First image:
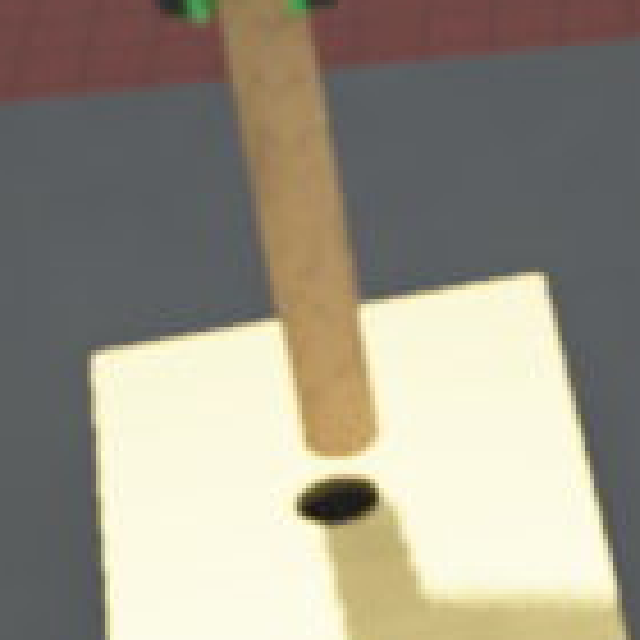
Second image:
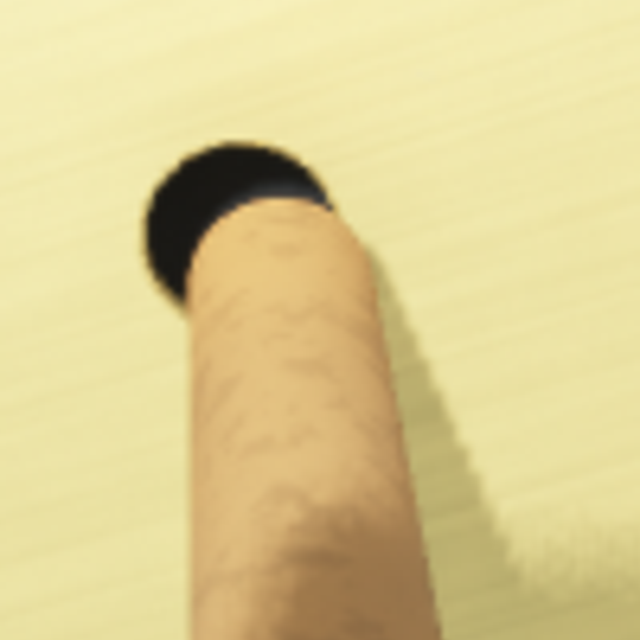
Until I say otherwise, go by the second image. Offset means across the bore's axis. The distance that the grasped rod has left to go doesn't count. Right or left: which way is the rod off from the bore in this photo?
It's off to the right.

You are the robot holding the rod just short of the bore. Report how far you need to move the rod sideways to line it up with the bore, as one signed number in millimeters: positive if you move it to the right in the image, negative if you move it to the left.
-2.9 mm
